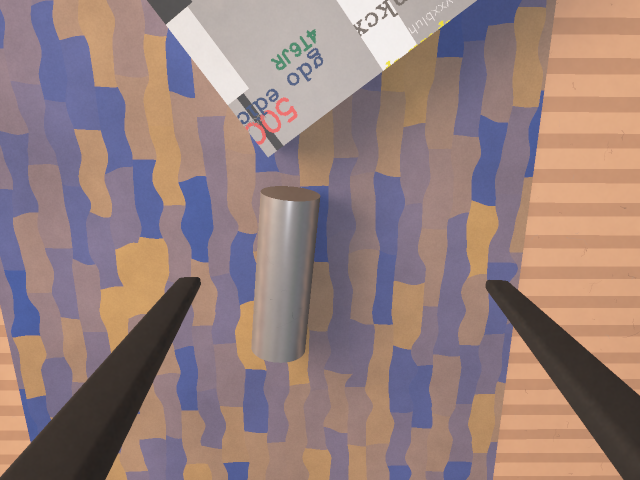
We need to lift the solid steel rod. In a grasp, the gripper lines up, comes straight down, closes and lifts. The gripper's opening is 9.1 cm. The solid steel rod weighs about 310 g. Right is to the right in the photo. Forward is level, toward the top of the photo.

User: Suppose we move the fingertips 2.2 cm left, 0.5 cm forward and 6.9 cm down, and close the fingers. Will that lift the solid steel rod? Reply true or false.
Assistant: true
